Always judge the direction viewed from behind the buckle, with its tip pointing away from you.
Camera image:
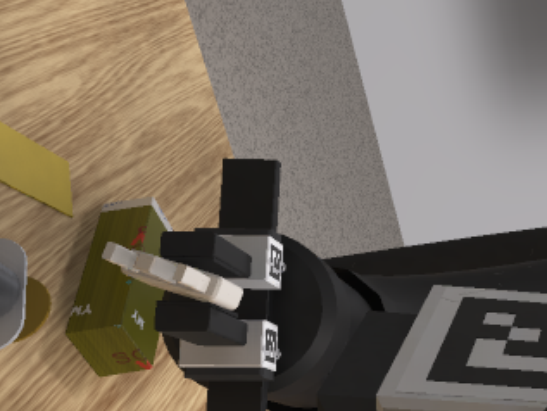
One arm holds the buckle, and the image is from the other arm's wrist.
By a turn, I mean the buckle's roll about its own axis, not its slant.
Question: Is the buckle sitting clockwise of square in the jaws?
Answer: No
